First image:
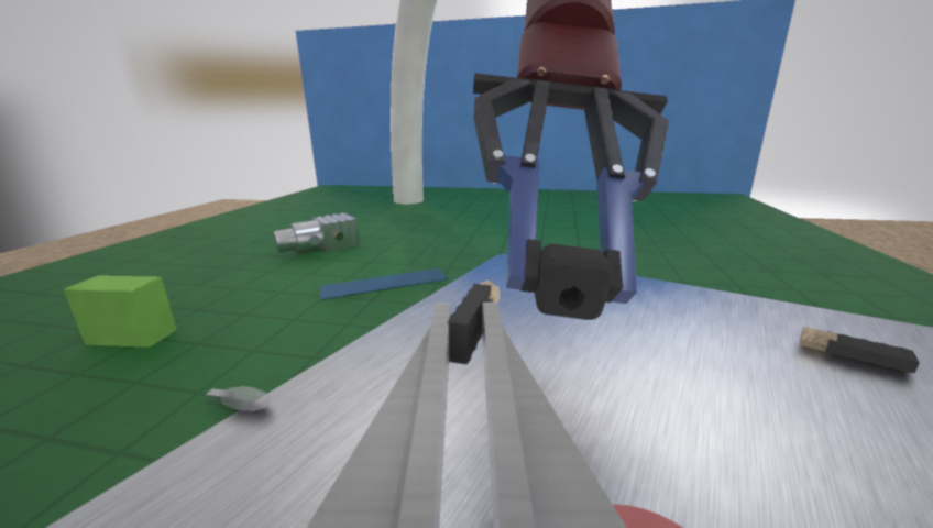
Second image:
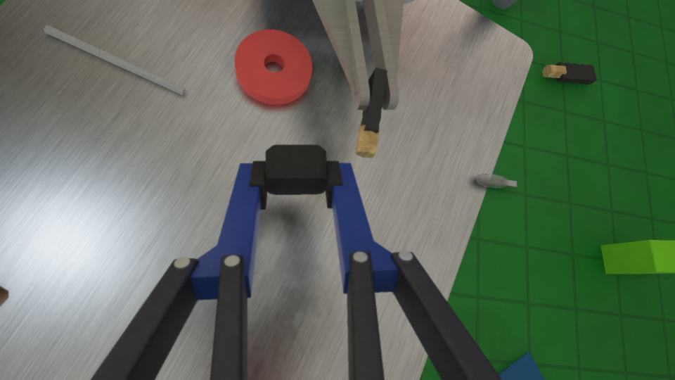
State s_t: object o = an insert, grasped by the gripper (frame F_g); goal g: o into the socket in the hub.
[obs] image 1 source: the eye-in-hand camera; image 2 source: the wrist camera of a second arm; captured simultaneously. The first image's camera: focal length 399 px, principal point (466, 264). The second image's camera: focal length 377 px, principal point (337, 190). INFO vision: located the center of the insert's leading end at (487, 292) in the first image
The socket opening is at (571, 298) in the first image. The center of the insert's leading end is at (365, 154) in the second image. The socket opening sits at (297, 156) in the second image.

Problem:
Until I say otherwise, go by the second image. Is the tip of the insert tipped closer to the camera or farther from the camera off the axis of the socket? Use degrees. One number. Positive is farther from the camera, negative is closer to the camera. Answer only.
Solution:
4

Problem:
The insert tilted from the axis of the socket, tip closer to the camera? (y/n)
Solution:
no

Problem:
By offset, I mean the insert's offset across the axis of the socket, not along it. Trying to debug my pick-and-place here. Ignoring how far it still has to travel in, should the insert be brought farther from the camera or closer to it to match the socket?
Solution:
Closer

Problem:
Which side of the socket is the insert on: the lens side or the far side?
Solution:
the far side

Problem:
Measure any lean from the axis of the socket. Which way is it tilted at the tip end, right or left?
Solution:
left

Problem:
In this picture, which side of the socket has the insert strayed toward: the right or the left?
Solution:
It has strayed toward the right.

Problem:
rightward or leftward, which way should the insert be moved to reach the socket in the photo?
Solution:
leftward
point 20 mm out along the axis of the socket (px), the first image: (581, 326)
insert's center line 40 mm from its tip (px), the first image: (459, 339)
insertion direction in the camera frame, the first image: [0.07, -0.39, 0.92]
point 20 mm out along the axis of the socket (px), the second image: (297, 117)
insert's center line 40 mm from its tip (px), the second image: (376, 79)
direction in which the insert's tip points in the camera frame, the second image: [-0.16, 0.96, -0.22]
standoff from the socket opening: 1.2 mm
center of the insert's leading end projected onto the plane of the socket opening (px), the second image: (365, 157)
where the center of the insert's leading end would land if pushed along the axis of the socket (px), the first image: (487, 291)

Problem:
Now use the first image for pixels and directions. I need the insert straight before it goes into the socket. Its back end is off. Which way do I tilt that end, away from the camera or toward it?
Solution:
Away from the camera.
